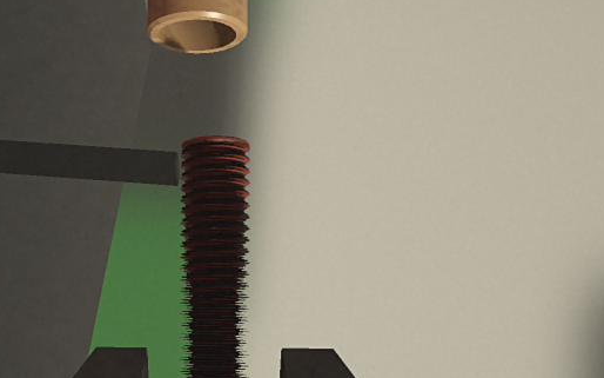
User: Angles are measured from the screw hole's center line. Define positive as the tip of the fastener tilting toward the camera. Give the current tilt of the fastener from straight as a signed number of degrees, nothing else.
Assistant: 2.6
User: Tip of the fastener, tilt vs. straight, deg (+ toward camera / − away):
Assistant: 2.6°
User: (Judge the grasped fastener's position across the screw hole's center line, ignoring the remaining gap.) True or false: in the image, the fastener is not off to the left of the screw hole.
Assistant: True
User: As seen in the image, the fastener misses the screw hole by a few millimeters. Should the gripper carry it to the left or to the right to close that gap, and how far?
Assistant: To the left, 2 mm
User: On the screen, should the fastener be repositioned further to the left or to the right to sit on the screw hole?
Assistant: It should be repositioned further to the left.
